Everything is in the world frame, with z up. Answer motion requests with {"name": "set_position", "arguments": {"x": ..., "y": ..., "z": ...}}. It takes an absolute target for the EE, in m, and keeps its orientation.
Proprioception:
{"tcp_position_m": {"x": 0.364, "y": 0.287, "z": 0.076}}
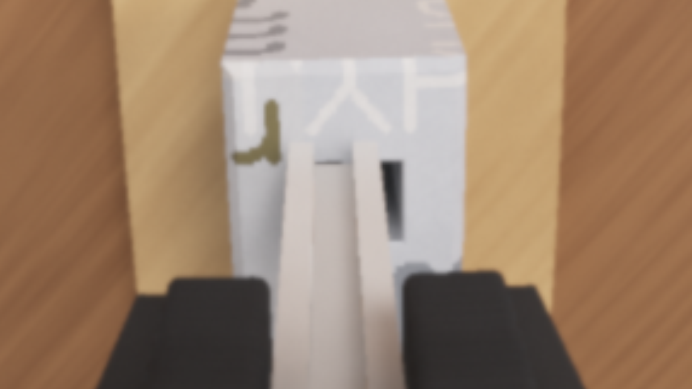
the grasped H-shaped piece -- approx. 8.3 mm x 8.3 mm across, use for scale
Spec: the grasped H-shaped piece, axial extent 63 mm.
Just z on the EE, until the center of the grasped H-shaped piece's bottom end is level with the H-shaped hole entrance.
{"name": "set_position", "arguments": {"x": 0.364, "y": 0.287, "z": 0.076}}
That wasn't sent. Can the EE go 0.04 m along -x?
{"name": "set_position", "arguments": {"x": 0.324, "y": 0.287, "z": 0.076}}
